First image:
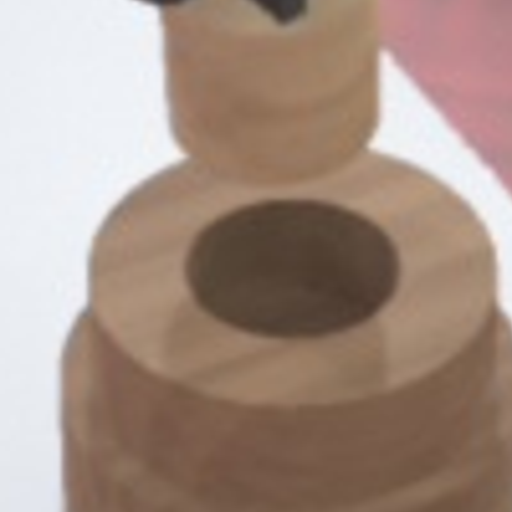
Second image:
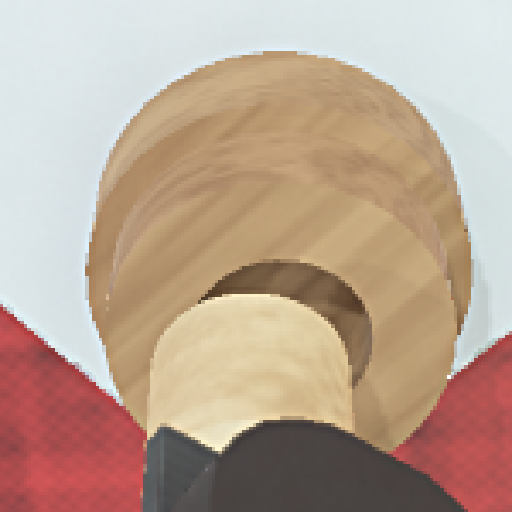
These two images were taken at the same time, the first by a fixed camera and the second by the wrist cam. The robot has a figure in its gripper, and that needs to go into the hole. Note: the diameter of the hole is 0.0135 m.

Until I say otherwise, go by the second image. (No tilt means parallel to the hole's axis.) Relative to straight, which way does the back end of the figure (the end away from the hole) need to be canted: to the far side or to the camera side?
Camera side
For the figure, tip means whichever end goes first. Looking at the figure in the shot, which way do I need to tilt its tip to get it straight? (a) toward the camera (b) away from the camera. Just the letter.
b
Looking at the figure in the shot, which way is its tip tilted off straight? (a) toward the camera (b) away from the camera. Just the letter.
a
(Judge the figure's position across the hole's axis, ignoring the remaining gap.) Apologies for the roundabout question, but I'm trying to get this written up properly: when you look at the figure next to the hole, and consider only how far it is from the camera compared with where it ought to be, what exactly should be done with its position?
Move it farther from the camera
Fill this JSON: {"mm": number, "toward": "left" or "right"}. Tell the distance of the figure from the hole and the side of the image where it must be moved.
{"mm": 2, "toward": "right"}
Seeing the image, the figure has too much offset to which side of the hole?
The left
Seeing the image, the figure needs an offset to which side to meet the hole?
The right
